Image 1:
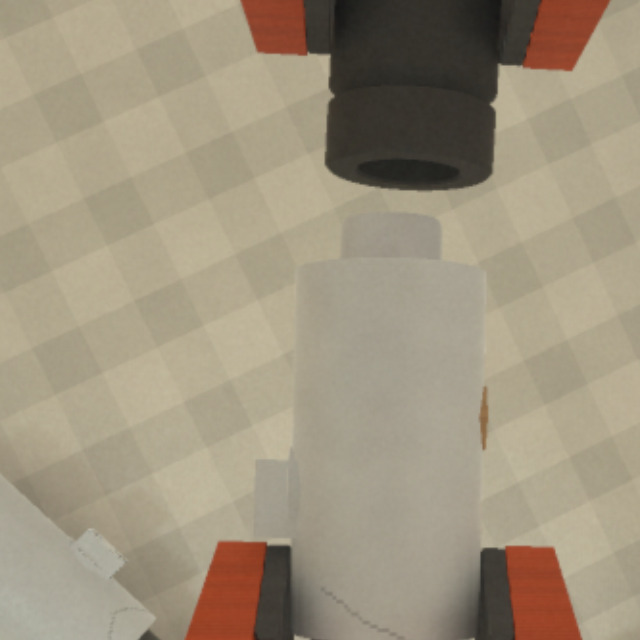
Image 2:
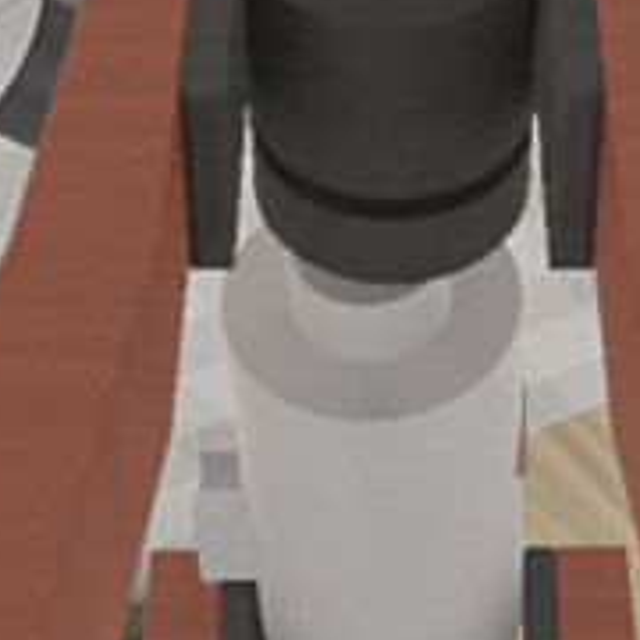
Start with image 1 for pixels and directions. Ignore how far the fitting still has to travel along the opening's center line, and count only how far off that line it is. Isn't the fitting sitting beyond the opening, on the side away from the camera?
No

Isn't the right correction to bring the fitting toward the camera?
No

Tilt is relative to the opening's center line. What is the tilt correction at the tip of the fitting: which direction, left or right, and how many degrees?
Right, 2.1°

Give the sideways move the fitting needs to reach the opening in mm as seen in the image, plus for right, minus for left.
+1.5 mm

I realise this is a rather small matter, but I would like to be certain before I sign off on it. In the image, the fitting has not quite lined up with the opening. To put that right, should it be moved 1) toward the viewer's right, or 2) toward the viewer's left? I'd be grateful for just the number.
1
